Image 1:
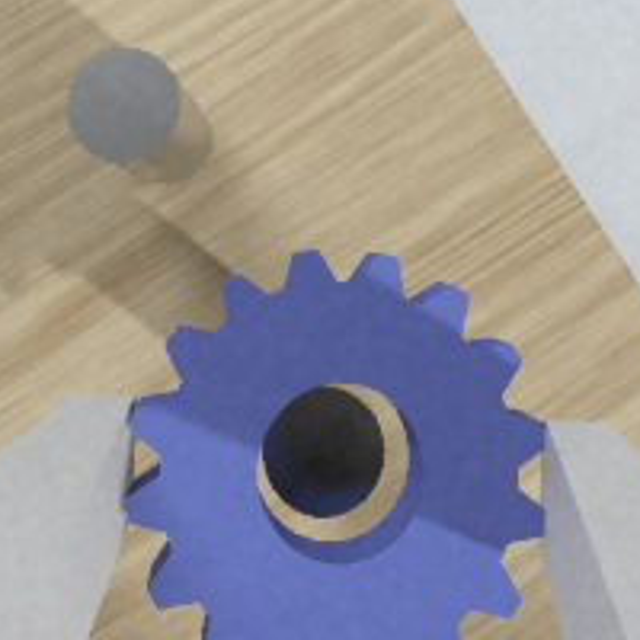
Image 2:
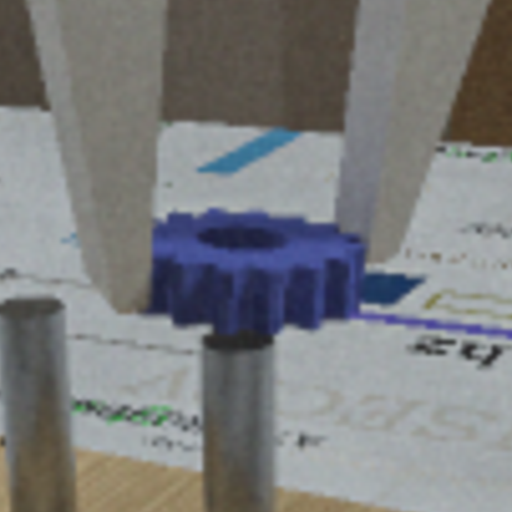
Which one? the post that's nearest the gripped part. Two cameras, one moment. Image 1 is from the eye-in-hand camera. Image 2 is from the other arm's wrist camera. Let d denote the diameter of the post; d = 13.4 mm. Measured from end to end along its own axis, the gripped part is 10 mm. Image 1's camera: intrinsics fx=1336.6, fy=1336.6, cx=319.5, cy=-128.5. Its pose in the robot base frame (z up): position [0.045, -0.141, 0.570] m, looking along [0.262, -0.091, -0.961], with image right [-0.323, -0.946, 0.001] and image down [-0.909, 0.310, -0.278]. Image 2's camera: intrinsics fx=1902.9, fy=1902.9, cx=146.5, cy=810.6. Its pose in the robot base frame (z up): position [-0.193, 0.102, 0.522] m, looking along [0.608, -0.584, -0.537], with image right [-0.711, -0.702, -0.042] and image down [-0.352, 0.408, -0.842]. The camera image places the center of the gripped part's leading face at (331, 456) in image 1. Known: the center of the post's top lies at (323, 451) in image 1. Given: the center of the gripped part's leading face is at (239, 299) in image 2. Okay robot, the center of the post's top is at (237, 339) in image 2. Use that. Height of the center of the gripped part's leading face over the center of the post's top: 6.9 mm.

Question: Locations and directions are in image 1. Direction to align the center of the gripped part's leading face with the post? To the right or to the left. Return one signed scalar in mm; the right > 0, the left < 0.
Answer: -0.8
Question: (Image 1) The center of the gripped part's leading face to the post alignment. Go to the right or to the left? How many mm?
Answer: left, 0.8 mm
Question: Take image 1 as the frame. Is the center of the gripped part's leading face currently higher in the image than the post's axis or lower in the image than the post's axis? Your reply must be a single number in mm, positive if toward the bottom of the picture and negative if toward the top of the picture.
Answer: -0.4
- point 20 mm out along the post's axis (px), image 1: (324, 480)
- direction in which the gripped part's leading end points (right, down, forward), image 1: [-0.08, 0.27, 0.96]
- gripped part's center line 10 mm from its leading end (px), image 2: (243, 240)
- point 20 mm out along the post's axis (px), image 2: (235, 223)
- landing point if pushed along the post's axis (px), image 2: (240, 338)
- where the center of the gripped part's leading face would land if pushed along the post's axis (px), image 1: (330, 447)
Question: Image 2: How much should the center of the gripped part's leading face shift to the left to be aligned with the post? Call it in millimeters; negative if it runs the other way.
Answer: 0.5
